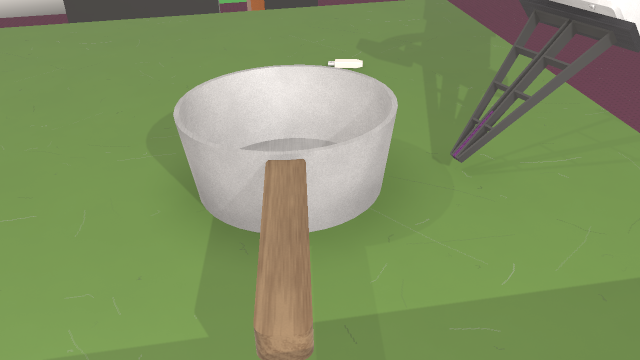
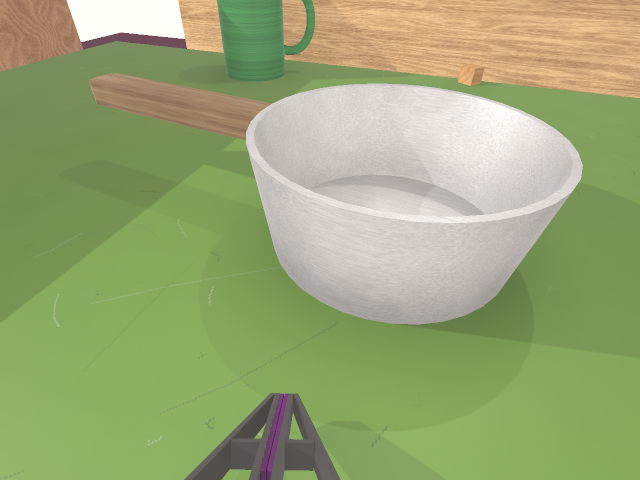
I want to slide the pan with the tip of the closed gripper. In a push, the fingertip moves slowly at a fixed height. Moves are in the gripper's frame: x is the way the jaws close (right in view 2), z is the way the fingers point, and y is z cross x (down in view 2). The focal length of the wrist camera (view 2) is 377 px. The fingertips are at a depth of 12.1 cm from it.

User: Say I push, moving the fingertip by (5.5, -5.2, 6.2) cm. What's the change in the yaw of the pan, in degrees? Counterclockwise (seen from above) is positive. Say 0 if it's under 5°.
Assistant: 20

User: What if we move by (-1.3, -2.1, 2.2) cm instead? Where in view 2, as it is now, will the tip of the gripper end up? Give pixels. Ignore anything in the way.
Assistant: (256, 323)

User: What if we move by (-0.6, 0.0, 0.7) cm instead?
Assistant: (268, 393)

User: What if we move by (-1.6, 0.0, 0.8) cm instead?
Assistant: (240, 391)

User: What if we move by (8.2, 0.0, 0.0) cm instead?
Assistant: (539, 406)

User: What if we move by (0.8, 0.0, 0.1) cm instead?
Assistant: (309, 401)
